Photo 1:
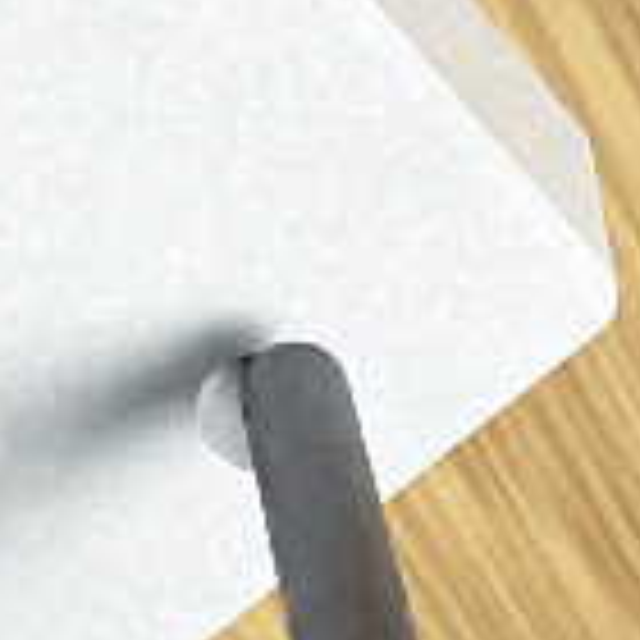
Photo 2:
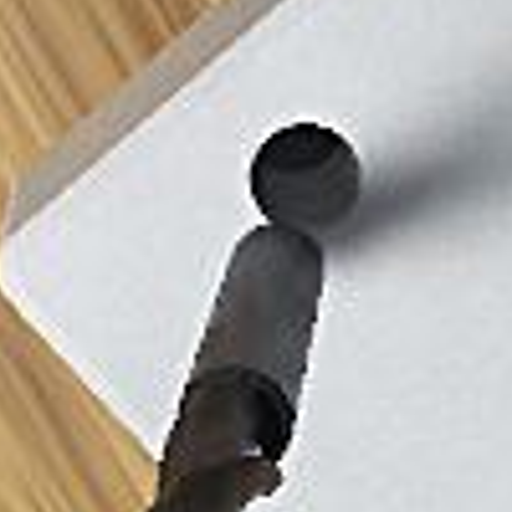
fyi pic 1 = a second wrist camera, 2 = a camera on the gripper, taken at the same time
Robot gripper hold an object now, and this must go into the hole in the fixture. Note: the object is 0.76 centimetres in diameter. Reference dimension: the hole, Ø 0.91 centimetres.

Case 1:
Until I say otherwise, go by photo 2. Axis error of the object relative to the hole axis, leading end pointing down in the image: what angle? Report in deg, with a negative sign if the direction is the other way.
0

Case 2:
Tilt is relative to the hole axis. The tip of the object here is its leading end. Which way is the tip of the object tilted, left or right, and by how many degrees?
Right, 6 degrees

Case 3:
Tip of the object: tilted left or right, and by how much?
Right by 6°

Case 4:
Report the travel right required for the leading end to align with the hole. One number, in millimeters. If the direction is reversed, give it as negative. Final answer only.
2.5

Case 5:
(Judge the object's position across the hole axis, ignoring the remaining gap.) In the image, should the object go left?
No

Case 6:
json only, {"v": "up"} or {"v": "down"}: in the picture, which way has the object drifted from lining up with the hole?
{"v": "down"}

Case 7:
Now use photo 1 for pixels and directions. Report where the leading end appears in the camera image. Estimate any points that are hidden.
[293, 388]

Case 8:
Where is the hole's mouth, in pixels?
[259, 413]

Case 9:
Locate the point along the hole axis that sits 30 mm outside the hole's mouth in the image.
[252, 620]

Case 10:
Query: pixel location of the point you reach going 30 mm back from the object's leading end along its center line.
[344, 603]

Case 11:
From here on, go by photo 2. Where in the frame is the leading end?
[277, 267]

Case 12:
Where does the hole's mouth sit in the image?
[305, 178]

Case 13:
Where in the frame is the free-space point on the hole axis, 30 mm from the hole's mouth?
[328, 269]

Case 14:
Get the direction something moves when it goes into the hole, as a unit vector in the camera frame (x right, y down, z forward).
[0.00, -0.20, 0.98]

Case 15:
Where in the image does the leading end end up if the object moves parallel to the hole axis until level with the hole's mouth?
[273, 245]

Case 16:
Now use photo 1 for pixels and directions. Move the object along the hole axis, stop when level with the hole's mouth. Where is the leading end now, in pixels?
[294, 341]

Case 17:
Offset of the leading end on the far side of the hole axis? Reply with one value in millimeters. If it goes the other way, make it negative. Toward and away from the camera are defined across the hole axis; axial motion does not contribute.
-5.5

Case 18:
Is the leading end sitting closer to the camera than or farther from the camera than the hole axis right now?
Closer
